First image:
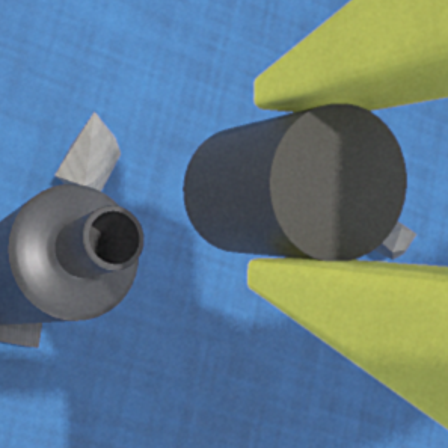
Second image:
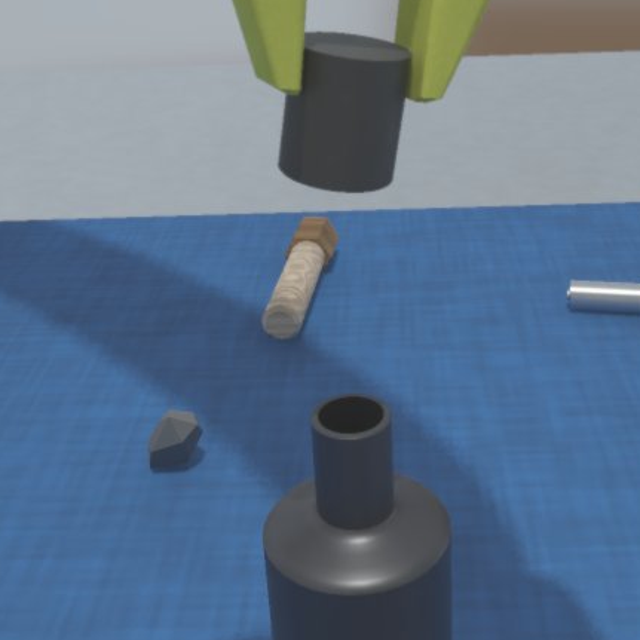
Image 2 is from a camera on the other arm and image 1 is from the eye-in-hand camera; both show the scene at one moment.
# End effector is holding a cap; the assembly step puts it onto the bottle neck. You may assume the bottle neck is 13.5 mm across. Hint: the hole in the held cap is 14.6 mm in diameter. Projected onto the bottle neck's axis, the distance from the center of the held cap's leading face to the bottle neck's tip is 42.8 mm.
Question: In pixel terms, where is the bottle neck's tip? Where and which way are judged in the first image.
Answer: [114, 237]

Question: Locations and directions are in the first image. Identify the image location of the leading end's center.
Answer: [238, 190]

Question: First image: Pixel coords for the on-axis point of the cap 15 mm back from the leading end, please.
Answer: [312, 185]

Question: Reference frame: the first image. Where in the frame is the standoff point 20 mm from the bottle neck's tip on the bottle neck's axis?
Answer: [160, 220]

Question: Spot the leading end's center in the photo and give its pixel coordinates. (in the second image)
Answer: [335, 172]

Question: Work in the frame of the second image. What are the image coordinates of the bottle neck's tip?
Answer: [350, 414]

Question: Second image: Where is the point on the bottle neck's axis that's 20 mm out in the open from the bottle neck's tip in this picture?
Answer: [345, 307]

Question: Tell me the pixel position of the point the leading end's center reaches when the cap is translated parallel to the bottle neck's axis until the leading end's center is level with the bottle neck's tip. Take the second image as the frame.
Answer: [348, 414]

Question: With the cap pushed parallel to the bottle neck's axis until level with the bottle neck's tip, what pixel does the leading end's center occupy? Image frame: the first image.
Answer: [115, 235]

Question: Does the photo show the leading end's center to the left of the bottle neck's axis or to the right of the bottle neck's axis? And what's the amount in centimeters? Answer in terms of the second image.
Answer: Left, 0.04 cm

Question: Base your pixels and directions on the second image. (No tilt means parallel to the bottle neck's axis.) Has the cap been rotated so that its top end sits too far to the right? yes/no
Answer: yes

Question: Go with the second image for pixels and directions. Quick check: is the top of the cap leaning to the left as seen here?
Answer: No.
